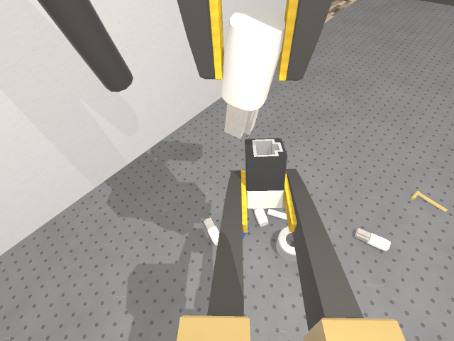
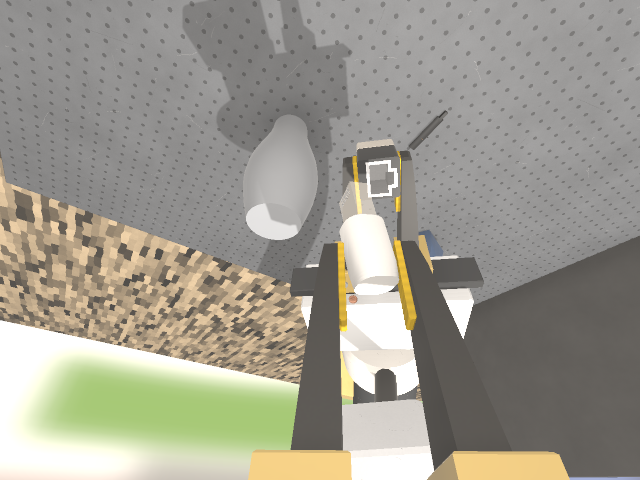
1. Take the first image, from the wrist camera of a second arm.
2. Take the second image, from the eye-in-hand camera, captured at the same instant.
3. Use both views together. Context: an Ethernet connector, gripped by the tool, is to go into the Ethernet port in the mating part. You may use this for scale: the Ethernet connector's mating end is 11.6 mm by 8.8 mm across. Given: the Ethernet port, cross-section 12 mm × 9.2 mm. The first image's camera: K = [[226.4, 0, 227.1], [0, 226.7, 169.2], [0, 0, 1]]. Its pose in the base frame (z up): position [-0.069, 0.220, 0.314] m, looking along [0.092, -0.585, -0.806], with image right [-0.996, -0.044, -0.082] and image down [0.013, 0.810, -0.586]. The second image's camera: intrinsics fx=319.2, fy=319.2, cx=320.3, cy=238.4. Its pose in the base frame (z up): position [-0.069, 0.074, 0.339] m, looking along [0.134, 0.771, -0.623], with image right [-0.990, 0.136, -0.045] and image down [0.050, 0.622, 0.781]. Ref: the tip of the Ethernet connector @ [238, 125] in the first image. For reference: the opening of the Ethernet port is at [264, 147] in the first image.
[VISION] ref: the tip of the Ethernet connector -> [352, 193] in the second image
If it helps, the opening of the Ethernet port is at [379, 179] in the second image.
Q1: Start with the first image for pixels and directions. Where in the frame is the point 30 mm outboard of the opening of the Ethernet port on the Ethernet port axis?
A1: [267, 67]
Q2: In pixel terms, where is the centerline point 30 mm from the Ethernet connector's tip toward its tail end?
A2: [252, 51]
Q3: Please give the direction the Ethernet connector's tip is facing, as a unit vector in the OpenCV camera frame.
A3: [-0.08, 0.50, 0.86]
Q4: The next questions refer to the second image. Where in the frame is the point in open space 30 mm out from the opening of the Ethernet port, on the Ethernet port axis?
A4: [385, 214]
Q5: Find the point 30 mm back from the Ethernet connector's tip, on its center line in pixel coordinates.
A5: [371, 264]
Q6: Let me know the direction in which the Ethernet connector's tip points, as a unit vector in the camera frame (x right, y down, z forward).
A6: [-0.14, -0.82, 0.56]
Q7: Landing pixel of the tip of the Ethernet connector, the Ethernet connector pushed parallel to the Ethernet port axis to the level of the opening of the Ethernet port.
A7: [352, 182]
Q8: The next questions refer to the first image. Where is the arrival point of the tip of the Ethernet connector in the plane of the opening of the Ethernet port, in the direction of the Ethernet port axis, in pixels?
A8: [239, 148]
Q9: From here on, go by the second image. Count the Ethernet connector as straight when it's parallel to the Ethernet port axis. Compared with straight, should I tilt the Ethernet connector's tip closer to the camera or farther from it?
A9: Farther from the camera.
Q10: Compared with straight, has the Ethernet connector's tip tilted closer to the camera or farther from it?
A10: Closer to the camera.
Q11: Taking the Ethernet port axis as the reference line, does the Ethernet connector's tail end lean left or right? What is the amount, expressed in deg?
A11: Right, 9°
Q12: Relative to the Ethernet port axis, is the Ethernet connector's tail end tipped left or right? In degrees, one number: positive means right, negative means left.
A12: 9
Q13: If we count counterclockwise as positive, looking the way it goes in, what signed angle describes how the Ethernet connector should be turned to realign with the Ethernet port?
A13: 23°
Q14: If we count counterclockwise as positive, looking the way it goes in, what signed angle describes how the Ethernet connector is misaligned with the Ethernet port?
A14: -23°
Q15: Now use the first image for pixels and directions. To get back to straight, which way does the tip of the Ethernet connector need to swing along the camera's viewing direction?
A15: Toward the camera
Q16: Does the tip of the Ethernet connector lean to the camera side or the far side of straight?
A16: It leans to the far side, by 26°.
